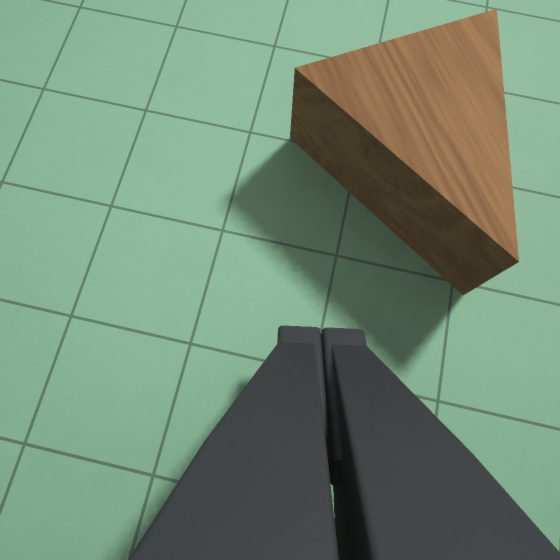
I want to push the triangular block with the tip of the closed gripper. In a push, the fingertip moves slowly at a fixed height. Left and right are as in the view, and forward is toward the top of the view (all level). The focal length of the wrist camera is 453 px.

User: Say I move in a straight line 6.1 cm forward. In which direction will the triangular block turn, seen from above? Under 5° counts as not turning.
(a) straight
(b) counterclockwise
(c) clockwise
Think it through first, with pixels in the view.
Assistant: The push goes from [319, 338] to [314, 100].
In the view, it goes mostly up.
The center of mass is at [415, 140]. Projected to the push's height, it's at [413, 145].
The push's line passes left of the center of mass.
Pushing up, left of the center of mass, turns it clockwise.
Answer: c
